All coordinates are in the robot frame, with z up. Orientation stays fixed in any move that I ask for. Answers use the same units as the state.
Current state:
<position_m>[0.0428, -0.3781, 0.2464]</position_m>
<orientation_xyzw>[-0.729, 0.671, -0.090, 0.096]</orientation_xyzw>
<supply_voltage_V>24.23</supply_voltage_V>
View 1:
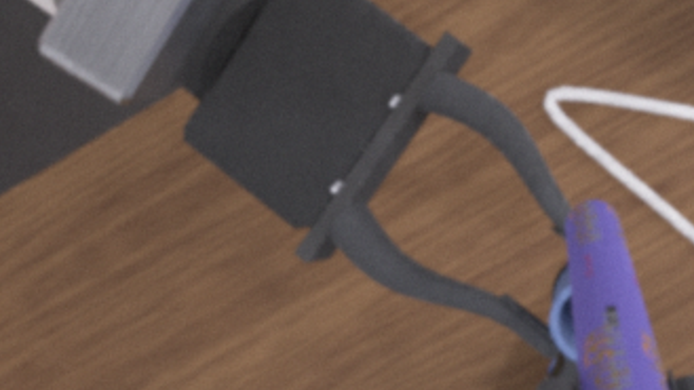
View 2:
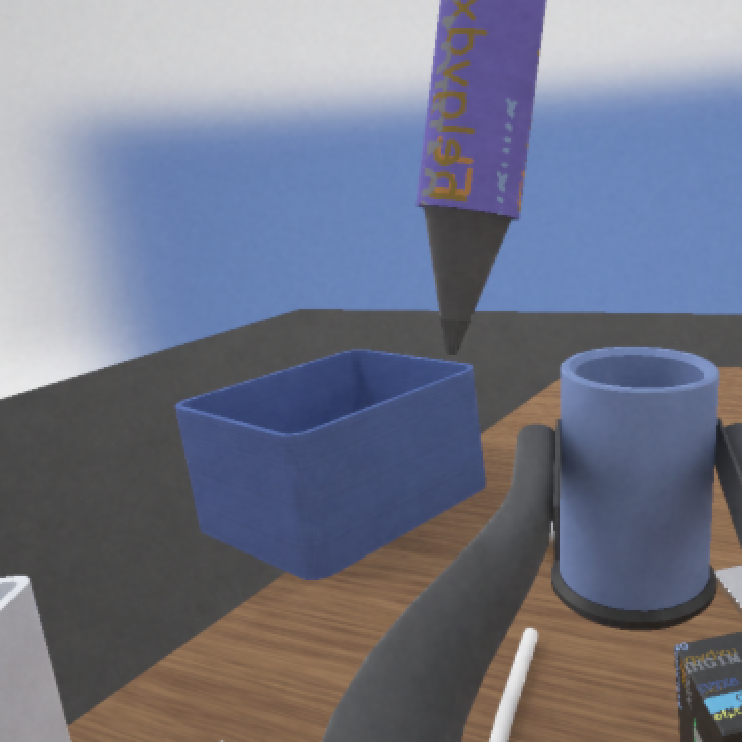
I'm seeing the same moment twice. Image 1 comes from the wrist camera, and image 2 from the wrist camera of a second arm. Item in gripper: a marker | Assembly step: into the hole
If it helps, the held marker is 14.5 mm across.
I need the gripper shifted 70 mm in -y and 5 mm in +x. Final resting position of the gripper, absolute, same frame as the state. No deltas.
[0.0478, -0.4481, 0.2464]
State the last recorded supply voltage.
24.23 V
